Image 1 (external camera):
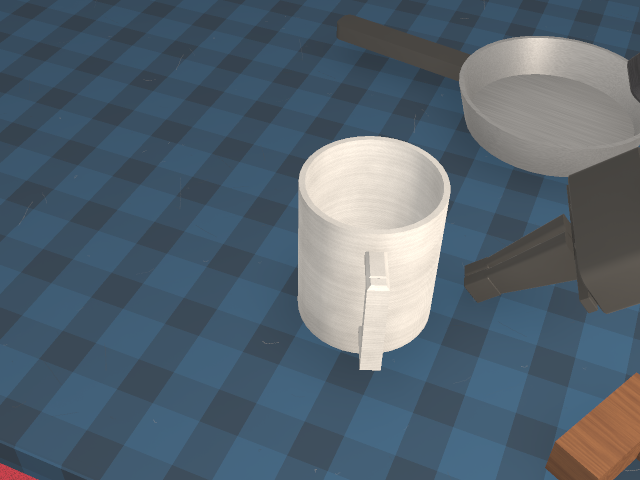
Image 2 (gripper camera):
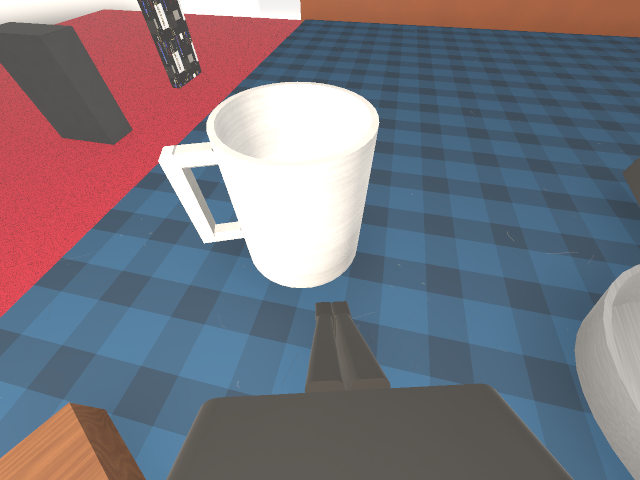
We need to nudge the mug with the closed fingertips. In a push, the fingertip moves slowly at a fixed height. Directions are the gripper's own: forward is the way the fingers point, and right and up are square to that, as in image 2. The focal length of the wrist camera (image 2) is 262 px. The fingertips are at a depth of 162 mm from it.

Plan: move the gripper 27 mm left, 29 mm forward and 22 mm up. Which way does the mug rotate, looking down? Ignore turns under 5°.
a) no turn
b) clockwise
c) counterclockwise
b

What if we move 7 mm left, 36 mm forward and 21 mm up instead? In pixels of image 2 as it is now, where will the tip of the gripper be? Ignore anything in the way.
(317, 264)
